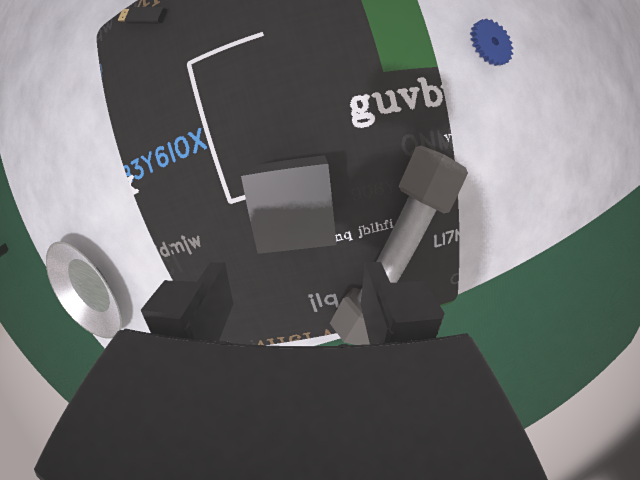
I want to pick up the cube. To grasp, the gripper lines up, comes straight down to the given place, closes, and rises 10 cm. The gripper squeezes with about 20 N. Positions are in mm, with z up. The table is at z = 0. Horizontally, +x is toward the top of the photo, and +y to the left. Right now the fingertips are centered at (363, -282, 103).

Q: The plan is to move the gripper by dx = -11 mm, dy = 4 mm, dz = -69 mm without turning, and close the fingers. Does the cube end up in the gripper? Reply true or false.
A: true
